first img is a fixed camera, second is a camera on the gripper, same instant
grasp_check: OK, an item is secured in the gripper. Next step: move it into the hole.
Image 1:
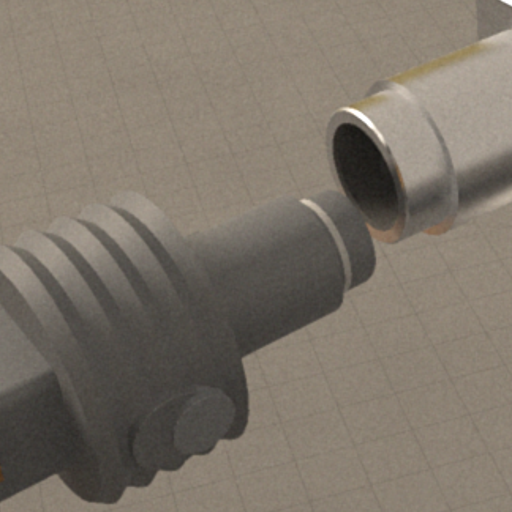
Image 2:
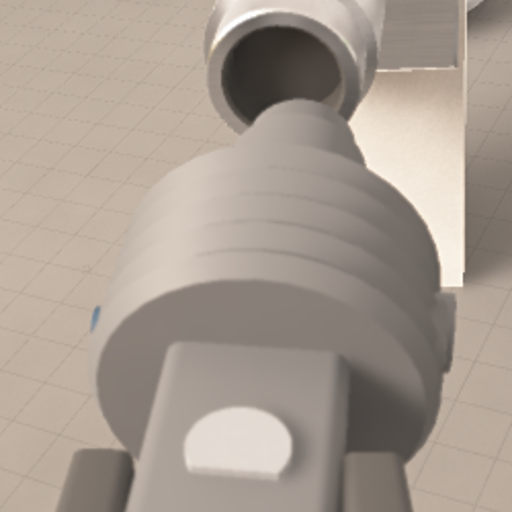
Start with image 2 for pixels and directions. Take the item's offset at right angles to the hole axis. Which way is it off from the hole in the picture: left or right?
Right
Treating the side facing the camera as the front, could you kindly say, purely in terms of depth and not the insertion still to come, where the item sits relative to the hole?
Behind it
